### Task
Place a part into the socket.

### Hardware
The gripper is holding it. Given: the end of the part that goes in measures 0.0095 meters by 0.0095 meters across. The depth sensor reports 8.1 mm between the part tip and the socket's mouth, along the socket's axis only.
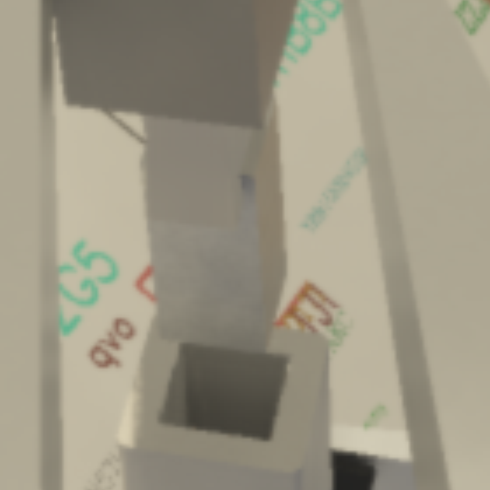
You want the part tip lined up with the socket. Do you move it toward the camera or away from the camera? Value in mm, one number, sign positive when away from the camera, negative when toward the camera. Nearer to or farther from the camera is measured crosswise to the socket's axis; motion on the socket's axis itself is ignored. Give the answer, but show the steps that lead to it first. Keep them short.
Tip at (224, 308), socket at (224, 388)
Gap along the axis ≈ 8.1 mm
Pushed straight in, it lands at (227, 371)
Its miss has a component of 17.1 px away from the camera
Scale that way ≈ 8.53 px/mm
Offset = 17.1 / 8.53 = 2.0 mm
So: -2.0
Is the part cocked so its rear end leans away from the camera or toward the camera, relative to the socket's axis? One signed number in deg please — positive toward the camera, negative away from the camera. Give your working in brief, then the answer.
Tip at (224, 308)
30 mm back along its center line: (203, 57)
If it were straight, that would be at (209, 49)
The difference has a component of 7.5 px toward the camera
At about 8.12 px/mm, that's 7.5 / 8.12 = 0.9 mm
Its rear end leans asin(0.9 / 30) = 2° that way, so its tip points away from the camera
So: +2
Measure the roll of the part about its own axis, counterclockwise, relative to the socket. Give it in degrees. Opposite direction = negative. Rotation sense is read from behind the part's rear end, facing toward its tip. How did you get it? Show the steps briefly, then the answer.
Across its tip, its midline runs from (174, 301) to (274, 315)
Matched to the socket, that would run from (174, 301) to (275, 315)
So it's rolled about 1° clockwise
So: -1
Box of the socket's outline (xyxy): [158, 339, 289, 439]
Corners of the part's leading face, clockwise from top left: (185, 263), (284, 277), (264, 355), (162, 339)
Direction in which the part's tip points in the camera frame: [0.13, 0.79, 0.60]
